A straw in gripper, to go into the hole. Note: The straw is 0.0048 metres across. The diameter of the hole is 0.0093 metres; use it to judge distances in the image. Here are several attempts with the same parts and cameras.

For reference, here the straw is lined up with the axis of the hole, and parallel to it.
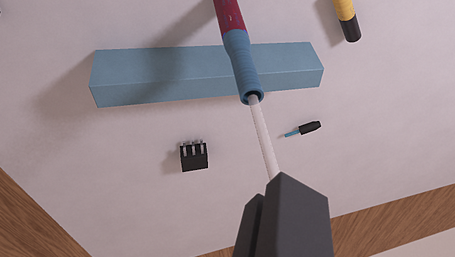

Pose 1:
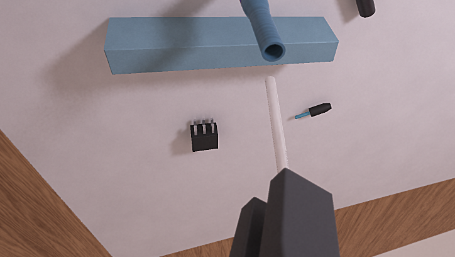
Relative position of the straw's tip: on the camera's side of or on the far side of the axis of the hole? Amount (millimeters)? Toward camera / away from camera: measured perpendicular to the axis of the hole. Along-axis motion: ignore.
5.1 mm to the far side
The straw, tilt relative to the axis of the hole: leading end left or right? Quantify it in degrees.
9° right

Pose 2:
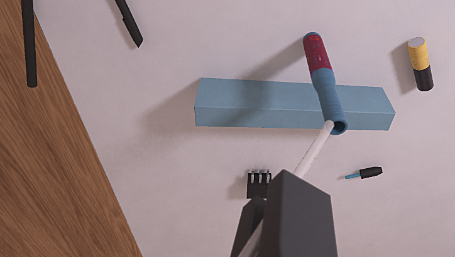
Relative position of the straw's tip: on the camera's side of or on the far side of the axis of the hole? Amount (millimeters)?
5.2 mm to the camera's side
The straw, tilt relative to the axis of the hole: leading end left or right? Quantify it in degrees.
24° right

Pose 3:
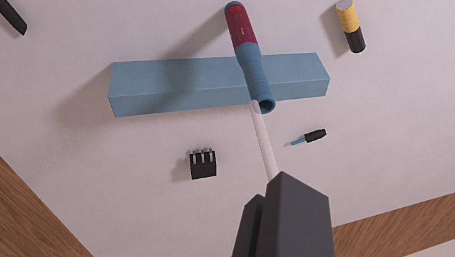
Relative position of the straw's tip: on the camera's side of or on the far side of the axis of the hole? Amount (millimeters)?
6.3 mm to the camera's side
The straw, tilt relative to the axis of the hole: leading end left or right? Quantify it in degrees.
0°

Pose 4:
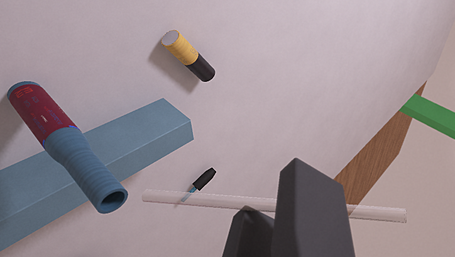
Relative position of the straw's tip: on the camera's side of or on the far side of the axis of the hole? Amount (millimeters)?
4.2 mm to the camera's side
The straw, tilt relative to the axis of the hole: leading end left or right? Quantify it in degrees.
33° left

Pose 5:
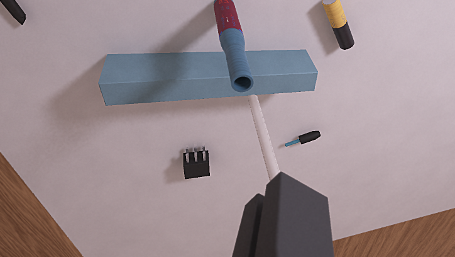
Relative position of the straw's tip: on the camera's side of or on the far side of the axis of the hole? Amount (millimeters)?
3.4 mm to the camera's side
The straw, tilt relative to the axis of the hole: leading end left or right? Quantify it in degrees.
1° left

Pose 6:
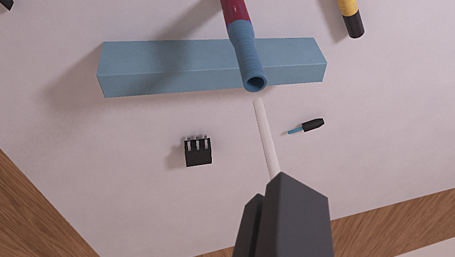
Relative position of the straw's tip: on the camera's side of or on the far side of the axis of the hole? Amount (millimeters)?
4.9 mm to the far side
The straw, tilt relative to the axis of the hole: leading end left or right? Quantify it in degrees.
1° right
